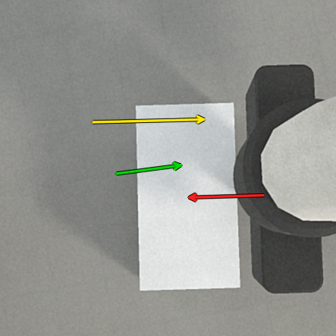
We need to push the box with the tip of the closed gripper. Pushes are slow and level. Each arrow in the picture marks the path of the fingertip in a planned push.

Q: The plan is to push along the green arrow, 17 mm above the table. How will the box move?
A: It slides, and turns clockwise by about 20° (seen from above).
